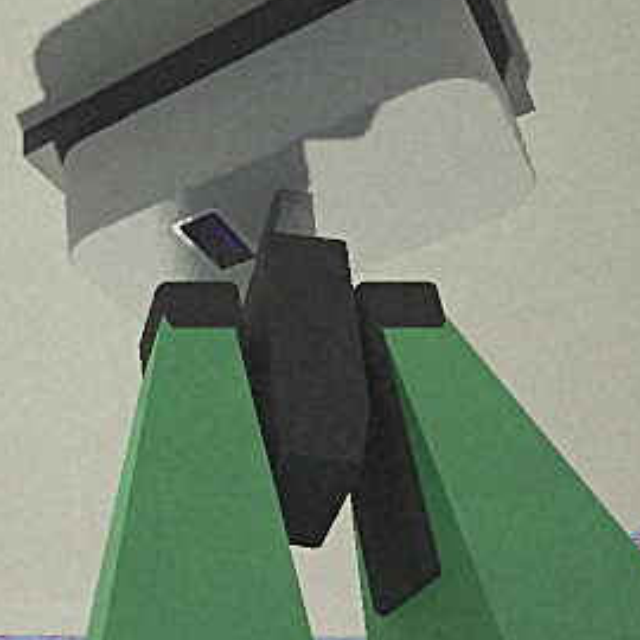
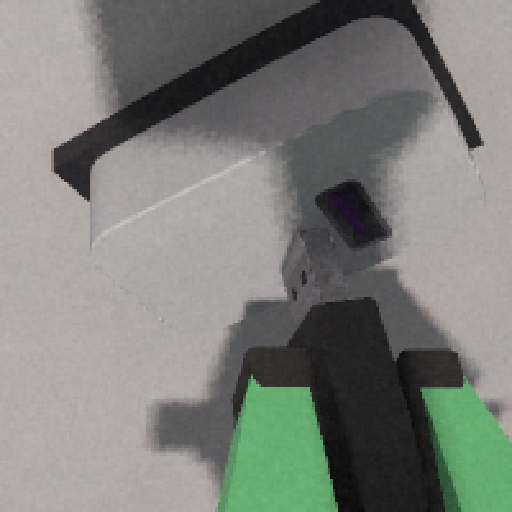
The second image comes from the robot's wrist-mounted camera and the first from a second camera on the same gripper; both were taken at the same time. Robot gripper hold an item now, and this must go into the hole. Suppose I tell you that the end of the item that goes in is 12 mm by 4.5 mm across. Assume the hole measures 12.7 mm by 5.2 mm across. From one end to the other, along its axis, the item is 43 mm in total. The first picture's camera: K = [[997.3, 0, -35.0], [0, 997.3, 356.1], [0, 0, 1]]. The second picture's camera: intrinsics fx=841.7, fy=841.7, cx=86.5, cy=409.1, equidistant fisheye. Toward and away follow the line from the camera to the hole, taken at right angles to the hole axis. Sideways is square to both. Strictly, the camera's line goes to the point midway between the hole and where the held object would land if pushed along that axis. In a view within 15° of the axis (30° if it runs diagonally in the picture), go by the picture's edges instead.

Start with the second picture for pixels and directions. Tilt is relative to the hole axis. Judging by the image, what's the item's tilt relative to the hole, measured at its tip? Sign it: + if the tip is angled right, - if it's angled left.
-4.1°
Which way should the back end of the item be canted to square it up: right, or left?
It should be canted left.
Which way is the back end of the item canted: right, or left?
It's canted right.
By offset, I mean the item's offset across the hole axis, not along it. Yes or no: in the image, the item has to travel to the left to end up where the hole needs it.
No
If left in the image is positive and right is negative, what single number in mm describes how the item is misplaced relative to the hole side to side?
+8.3 mm
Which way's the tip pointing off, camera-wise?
Toward the camera.
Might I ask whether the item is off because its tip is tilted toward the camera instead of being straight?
Yes
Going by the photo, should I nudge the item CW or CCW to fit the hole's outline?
Nudge it 38.6° CCW.
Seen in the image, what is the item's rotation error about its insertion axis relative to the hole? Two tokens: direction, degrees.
clockwise 38.6
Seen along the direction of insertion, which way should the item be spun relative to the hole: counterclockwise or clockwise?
It should be spun counterclockwise.
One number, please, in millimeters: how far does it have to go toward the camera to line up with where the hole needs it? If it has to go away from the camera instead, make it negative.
+2.5 mm
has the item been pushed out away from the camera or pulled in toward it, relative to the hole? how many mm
pushed out away from the camera, 2.5 mm
